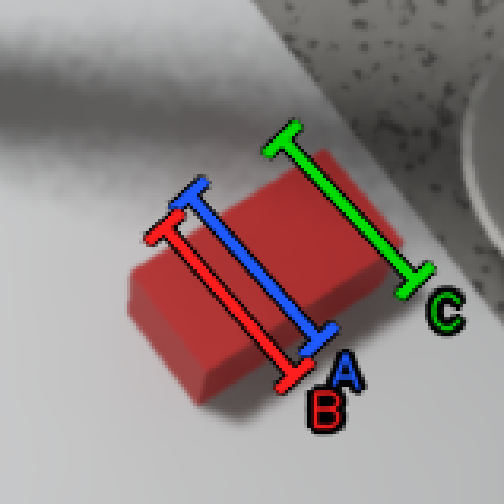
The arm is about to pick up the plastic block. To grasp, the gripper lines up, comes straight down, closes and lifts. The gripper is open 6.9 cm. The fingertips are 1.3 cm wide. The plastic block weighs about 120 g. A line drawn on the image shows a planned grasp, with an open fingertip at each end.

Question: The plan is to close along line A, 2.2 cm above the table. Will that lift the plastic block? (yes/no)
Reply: yes
